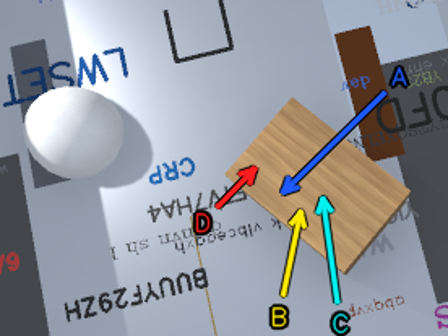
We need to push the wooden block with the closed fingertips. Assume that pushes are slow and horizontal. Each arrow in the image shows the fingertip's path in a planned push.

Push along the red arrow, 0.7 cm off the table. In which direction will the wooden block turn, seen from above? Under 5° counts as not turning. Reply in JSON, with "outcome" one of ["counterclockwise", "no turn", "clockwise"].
{"outcome": "clockwise"}
